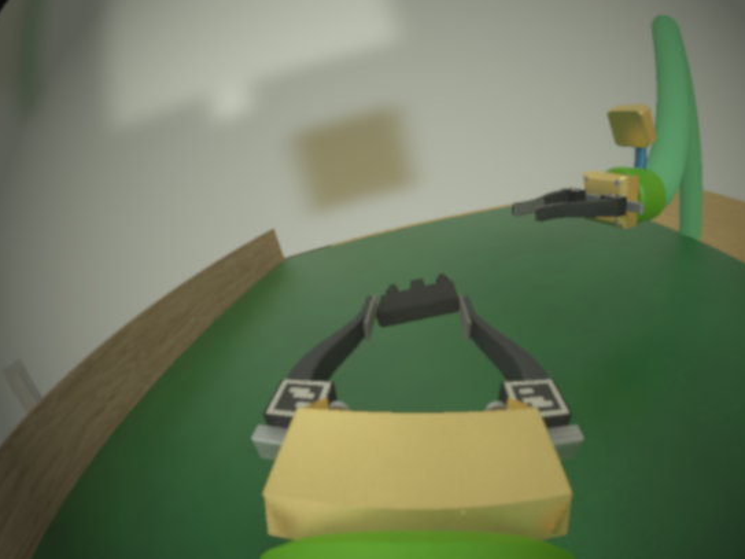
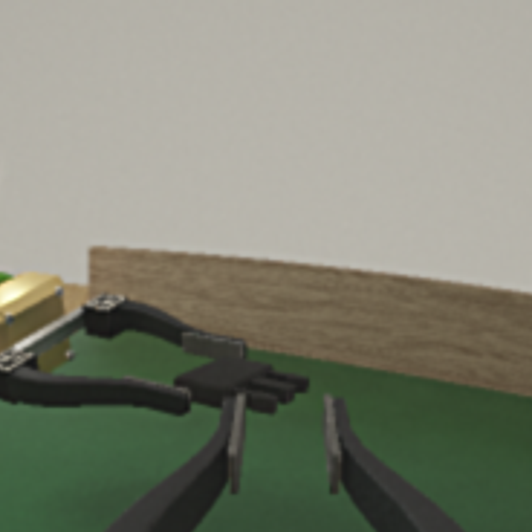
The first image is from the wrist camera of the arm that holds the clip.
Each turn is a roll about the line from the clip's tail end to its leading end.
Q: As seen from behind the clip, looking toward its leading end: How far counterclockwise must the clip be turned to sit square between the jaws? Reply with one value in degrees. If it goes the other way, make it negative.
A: -13
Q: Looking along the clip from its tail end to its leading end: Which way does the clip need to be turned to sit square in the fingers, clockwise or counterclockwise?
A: Clockwise
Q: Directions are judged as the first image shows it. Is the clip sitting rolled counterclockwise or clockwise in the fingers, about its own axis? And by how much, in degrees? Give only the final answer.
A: 13° counterclockwise
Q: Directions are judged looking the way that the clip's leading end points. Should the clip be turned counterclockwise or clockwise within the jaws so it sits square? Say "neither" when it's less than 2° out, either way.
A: Clockwise
